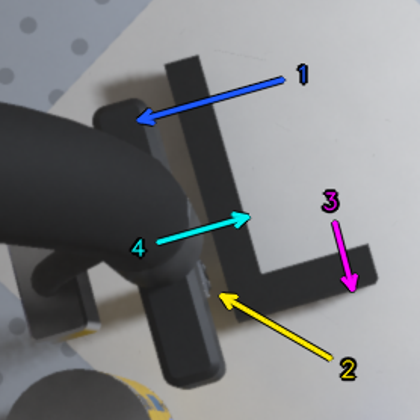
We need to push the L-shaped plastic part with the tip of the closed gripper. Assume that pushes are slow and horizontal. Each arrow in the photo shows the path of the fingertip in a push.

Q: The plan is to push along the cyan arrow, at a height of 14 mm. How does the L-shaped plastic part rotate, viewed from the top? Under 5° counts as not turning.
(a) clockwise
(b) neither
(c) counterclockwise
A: b

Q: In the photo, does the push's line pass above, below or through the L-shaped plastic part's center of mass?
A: Through it

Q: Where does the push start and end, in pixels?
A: From [158, 242] to [246, 216]
